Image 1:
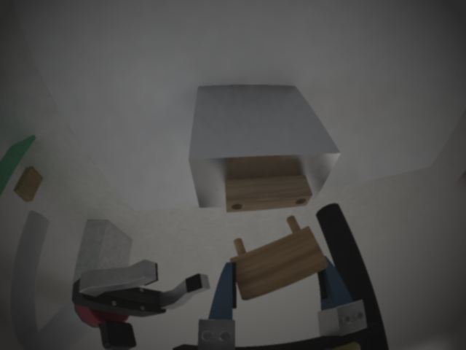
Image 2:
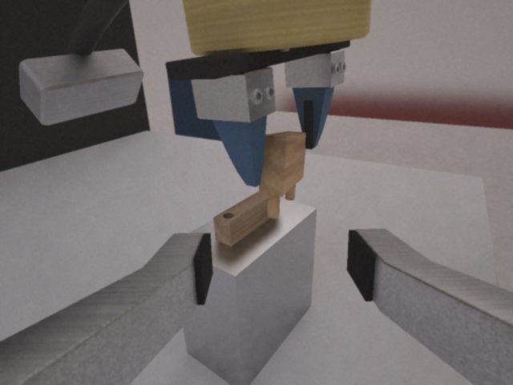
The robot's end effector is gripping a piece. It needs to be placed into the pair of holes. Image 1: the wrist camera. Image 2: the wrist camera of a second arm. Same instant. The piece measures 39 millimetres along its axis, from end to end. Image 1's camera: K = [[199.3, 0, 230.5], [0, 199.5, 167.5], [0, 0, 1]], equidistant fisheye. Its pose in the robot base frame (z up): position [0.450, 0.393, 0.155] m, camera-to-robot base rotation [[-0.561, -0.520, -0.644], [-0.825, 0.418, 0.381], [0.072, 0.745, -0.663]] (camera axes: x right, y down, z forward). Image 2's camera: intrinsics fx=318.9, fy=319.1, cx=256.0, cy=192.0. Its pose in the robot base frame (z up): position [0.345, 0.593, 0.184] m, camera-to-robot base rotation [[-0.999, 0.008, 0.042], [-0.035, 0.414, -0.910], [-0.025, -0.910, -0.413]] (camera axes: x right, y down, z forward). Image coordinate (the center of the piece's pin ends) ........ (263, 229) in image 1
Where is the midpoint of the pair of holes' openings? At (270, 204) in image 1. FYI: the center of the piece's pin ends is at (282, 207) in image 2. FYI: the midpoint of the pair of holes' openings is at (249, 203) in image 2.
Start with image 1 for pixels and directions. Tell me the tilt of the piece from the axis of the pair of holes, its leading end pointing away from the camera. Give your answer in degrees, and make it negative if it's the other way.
0
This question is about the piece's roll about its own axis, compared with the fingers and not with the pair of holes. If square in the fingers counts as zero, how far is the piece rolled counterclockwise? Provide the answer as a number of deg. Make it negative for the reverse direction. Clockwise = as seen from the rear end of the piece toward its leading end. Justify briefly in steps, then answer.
Across its leading end, its midline runs from (233, 241) to (293, 215)
Square in the fingers, that would run from (231, 237) to (292, 220)
So it's rolled about 18° counterclockwise
So: 18
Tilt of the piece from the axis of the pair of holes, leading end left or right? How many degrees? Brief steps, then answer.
Leading end at (263, 229)
30 mm back along its center line: (280, 271)
If it were straight, that would be at (271, 273)
The difference has a component of 10.2 px right
At about 1.72 px/mm, that's 10.2 / 1.72 = 5.9 mm
Its rear end leans asin(5.9 / 30) = 11° that way, so its leading end points left
So: 11° left
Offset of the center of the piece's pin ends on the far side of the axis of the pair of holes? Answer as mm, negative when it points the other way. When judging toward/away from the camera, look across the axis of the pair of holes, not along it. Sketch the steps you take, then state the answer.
Image 1: leading end at (263, 229), pair of holes at (270, 204)
Image 2: leading end at (282, 207), pair of holes at (249, 203)
Let g be the gap along the axis, d the offset away from image 1's camera, and s the offset to the right in image 1
s ≈ -6.4 mm
In image 1 it looks 14.7 mm out along the axis: 0.87 g + 0.49 d + 0.02 s = 14.7
In image 2 it looks 17.9 mm across the axis (right is positive): 0.91 d + 0.42 s = 17.9
Solving: g = 4.3 mm, d = 22.6 mm
So: 22.6
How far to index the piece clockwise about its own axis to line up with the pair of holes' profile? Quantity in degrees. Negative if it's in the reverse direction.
18
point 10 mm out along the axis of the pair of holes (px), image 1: (273, 220)
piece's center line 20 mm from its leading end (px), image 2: (284, 170)
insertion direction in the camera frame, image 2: [0.02, 0.91, 0.41]
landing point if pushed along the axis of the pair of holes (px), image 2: (282, 214)
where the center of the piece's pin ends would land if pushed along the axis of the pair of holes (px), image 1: (262, 223)
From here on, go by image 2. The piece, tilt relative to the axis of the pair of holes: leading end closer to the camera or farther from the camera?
closer
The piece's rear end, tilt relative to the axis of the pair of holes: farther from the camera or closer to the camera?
farther
